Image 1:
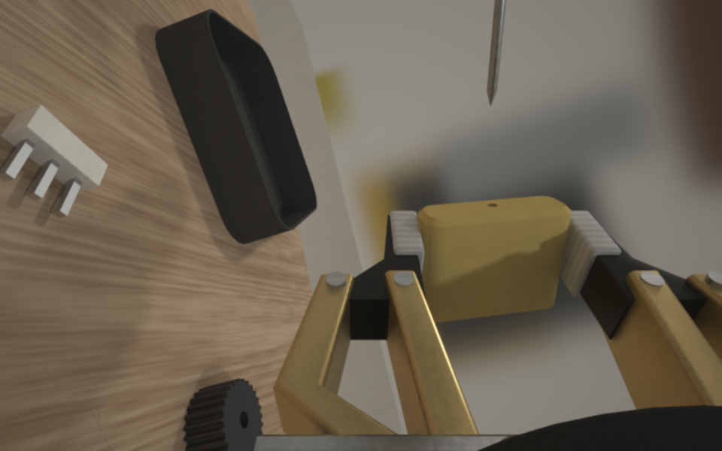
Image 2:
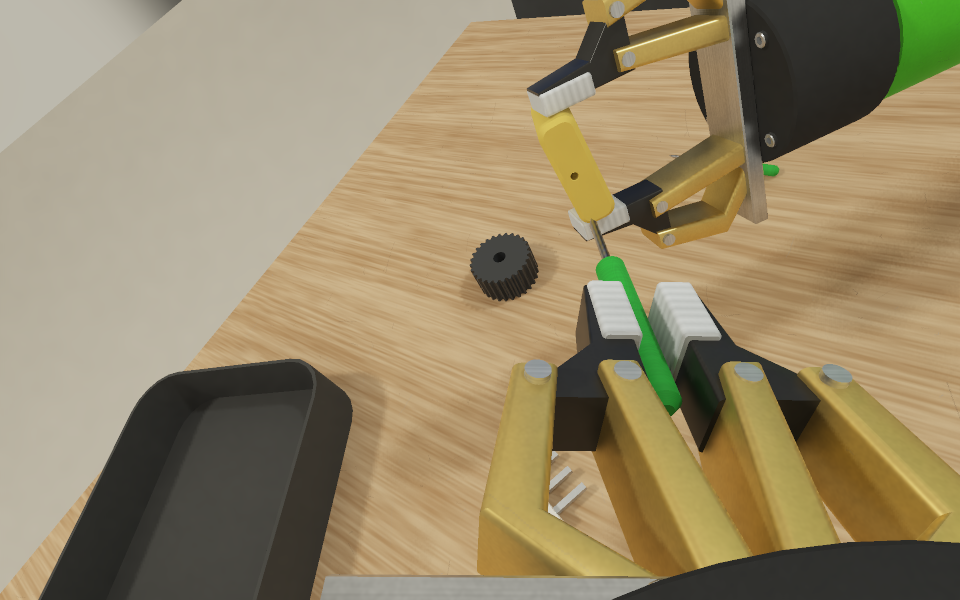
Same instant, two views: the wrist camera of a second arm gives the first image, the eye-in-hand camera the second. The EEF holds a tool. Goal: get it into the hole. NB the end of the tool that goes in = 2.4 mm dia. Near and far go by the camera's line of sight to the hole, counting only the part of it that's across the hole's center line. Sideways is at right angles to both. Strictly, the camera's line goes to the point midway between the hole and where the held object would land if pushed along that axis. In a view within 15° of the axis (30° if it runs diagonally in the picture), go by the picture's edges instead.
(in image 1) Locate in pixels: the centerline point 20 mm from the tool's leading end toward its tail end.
[498, 15]

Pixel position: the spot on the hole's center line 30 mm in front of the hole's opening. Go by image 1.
[503, 90]

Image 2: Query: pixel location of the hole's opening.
[574, 176]

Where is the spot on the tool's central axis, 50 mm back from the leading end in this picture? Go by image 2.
[629, 319]

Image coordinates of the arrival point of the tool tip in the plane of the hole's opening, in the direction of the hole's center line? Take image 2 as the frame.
[577, 183]

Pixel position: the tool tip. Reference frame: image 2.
[591, 218]

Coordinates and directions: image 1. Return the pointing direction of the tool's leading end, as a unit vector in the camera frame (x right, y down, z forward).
[0.03, 0.92, 0.39]

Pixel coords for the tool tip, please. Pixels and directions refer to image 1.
[490, 105]

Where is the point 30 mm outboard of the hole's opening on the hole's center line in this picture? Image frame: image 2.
[590, 216]

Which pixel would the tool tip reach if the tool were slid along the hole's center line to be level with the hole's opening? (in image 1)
[481, 205]

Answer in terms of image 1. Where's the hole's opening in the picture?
[491, 204]

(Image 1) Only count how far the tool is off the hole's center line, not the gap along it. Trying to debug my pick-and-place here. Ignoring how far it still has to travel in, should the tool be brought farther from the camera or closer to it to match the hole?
Farther

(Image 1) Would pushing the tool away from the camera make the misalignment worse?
No
